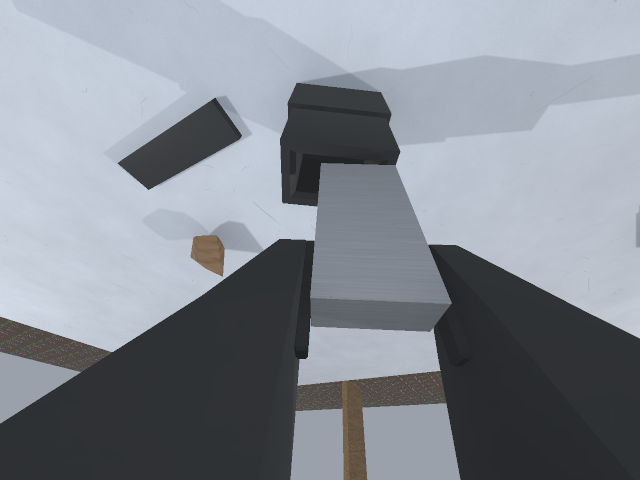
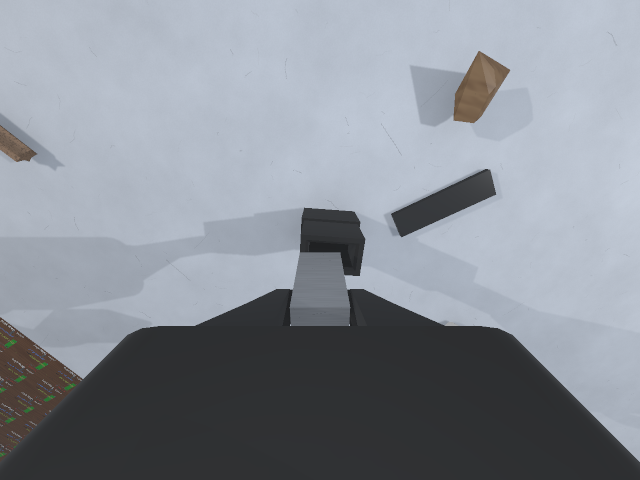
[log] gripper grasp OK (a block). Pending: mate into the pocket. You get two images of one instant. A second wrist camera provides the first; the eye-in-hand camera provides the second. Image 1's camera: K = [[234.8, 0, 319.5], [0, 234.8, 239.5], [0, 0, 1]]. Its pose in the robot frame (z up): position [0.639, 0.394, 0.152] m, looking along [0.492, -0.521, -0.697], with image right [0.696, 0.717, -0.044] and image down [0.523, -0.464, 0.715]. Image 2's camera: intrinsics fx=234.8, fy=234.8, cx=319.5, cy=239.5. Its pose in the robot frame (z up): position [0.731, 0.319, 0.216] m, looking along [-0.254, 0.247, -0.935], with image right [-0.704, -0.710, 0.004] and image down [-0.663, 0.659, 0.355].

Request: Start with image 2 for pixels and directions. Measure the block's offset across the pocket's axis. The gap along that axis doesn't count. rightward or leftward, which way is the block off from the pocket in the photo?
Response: leftward
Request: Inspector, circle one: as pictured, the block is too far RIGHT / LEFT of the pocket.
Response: Left
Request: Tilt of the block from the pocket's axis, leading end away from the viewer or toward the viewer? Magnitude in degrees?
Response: toward, 2 degrees
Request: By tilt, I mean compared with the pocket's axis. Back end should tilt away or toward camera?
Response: toward
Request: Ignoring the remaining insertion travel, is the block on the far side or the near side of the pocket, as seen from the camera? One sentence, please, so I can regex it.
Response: It is on the far side.
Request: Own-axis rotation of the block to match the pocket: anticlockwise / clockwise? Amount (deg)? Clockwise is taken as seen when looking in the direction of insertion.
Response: clockwise, 4 degrees
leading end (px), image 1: (356, 178)
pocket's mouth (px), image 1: (335, 179)
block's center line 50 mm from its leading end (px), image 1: (371, 289)
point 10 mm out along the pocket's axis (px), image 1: (335, 194)
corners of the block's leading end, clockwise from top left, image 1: (321, 162), (395, 165), (388, 193), (320, 191)
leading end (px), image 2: (320, 260)
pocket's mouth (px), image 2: (331, 256)
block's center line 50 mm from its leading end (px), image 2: (320, 308)
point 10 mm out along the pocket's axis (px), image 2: (332, 262)
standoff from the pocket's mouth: 2 mm
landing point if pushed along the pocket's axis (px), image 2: (319, 259)
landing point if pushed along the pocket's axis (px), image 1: (355, 175)
